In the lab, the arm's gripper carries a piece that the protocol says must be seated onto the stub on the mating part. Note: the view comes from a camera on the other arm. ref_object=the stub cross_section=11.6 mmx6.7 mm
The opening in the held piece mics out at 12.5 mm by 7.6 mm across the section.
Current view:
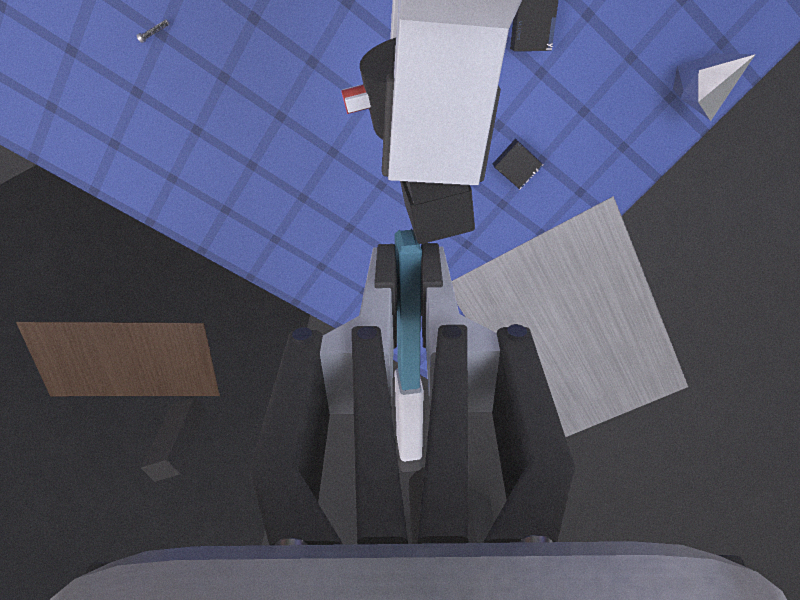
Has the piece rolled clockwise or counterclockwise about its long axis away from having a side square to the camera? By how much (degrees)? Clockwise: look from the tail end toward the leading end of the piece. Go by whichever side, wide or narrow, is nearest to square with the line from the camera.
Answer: 8.2° counterclockwise
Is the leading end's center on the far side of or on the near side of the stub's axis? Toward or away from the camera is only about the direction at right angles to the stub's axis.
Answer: Far side
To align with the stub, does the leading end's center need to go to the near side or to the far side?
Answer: Near side
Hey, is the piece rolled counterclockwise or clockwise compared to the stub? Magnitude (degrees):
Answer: 1.8° counterclockwise
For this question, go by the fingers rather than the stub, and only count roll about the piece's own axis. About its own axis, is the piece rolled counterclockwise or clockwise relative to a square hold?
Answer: Counterclockwise
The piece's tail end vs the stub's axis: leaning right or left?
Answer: Left
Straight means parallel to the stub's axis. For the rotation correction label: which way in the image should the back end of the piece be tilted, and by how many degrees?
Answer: Right, 9.0°
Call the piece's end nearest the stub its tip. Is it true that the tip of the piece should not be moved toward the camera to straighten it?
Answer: No
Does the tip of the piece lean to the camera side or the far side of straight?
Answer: It leans to the far side, by 5.9°.
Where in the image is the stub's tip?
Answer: (407, 237)
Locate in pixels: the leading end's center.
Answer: (438, 216)
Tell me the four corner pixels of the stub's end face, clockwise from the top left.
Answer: (397, 229), (413, 228), (418, 246), (401, 247)
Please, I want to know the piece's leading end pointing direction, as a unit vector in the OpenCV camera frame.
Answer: [0.17, 0.69, 0.71]
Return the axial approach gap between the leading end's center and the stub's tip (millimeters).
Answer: 2.5
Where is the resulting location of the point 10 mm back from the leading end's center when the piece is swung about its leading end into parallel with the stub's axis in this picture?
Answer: (439, 186)
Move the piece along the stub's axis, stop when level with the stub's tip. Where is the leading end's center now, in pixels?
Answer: (438, 223)
